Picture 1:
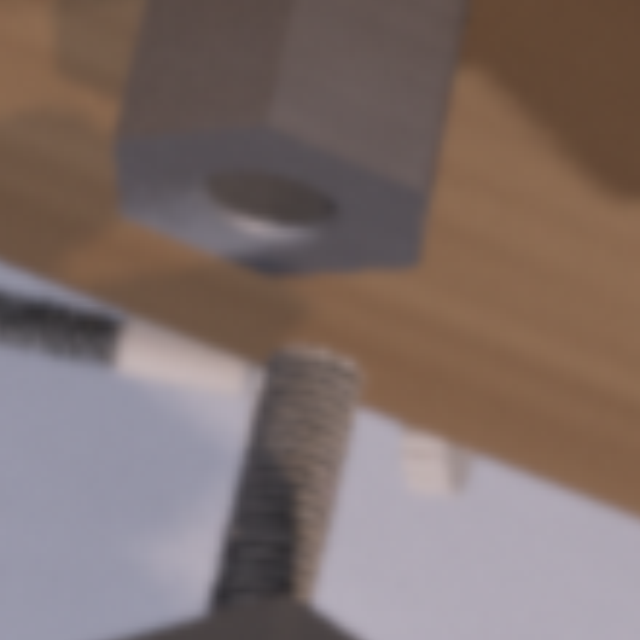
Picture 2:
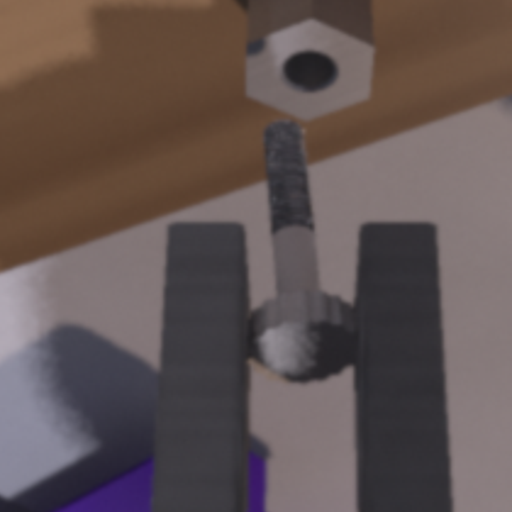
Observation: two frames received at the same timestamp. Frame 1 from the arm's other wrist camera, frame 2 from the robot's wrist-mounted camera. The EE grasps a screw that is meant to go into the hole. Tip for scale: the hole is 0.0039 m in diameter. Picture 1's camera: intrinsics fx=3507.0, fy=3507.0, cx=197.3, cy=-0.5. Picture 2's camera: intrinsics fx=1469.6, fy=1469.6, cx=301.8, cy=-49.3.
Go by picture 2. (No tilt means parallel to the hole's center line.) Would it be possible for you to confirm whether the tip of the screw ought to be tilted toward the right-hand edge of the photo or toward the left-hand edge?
It ought to be tilted toward the right-hand edge.

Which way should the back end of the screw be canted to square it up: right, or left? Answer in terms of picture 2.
It should be canted left.

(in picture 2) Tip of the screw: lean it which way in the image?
Right

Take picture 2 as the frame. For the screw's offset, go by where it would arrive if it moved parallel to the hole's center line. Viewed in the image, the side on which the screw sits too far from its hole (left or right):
Left

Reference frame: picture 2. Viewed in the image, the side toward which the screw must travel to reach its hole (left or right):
Right

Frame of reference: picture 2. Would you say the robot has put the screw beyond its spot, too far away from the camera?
Yes

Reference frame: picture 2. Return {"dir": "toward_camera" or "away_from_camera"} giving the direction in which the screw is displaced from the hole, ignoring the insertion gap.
{"dir": "away_from_camera"}
